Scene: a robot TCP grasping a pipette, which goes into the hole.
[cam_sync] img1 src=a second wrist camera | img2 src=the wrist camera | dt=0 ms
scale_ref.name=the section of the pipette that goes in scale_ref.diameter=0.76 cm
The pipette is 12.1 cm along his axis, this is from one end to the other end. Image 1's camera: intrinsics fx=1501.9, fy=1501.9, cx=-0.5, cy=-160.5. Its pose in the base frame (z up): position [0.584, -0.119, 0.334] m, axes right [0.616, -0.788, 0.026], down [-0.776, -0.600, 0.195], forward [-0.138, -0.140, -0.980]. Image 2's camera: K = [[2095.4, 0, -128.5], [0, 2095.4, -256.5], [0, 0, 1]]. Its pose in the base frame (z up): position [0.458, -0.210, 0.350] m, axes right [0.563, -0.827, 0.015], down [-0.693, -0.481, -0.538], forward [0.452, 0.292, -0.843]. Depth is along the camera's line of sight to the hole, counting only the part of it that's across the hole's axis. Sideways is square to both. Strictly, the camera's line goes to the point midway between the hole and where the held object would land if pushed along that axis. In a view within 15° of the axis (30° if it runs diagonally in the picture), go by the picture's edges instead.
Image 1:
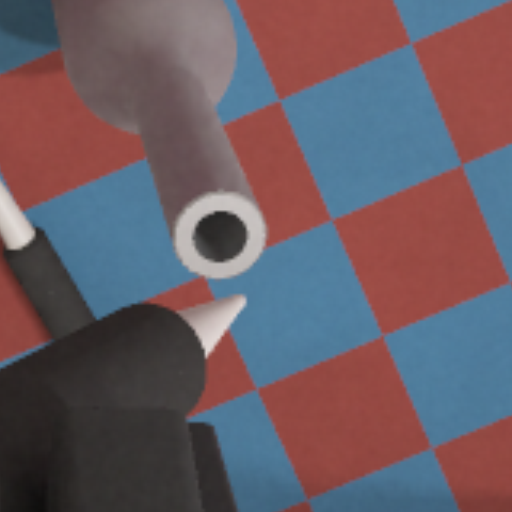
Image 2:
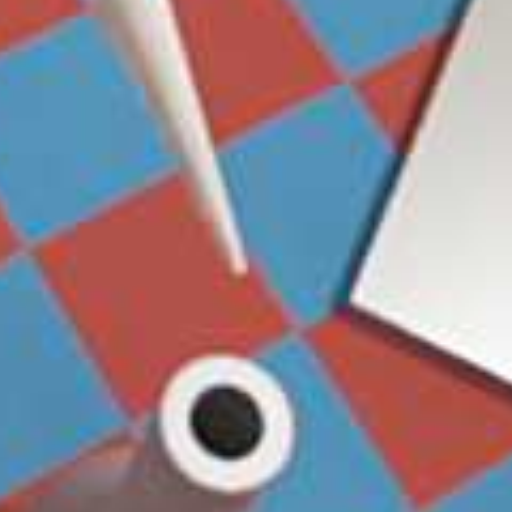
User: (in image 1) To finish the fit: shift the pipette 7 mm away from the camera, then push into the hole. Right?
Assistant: No. Tilt the pipette's back end 11° right and 27° away from the camera, pivoting on its tip. Then make that move, and guide it straight in.
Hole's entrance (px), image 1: [220, 236]
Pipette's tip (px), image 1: [239, 300]
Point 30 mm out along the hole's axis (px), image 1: [259, 342]
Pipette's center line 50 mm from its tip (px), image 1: [156, 358]
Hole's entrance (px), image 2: [226, 422]
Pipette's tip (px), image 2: [237, 267]
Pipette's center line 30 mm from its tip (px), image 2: [151, 52]
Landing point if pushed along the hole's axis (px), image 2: [190, 362]
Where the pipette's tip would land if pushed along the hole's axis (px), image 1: [201, 196]
